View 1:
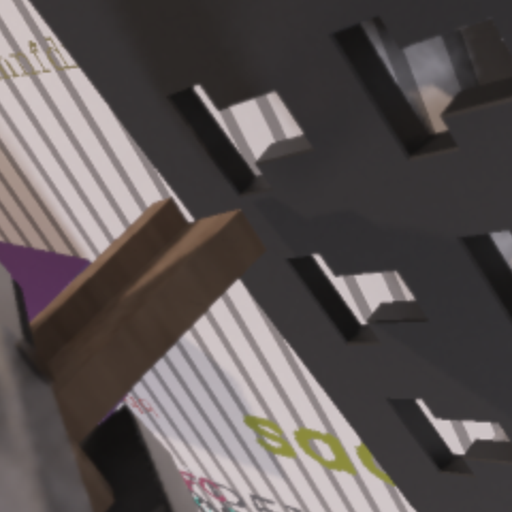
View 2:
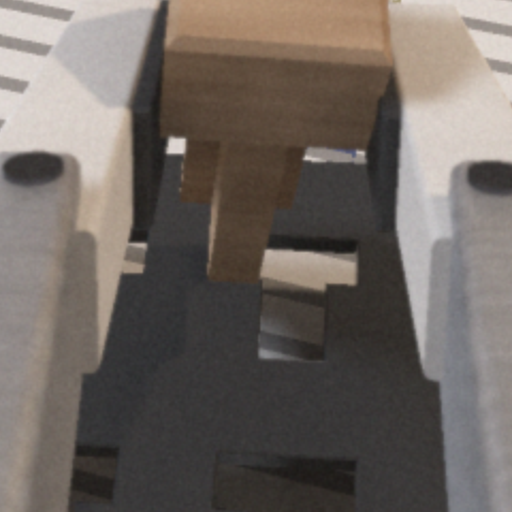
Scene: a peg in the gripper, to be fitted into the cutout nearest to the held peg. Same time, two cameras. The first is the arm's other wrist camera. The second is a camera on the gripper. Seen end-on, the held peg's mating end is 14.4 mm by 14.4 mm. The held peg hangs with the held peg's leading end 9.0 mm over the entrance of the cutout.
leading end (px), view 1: [216, 238]
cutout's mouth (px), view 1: [246, 135]
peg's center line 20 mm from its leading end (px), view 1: [115, 340]
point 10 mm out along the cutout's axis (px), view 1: [198, 192]
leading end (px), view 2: [235, 227]
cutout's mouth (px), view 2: [293, 295]
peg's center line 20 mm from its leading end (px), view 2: [249, 145]
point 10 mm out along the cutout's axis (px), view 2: [296, 259]
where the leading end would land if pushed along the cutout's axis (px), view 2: [235, 261]
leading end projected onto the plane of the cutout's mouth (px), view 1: [257, 189]
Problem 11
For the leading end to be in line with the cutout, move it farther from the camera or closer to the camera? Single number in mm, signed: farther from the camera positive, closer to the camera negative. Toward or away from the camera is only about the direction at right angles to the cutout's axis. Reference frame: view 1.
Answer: -7.1
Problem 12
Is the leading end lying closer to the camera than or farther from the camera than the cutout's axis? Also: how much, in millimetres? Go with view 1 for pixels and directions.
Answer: 7.1 mm farther
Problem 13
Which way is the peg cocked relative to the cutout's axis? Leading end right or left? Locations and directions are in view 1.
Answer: right
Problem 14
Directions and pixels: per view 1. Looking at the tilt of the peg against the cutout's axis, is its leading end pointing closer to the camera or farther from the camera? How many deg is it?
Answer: 2.9° farther
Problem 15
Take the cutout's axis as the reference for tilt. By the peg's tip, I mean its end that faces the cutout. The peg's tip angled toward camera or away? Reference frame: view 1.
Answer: away
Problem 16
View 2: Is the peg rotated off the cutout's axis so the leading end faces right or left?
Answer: left
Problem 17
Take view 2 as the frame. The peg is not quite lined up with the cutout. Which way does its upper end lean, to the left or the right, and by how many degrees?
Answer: To the right, 5.3°
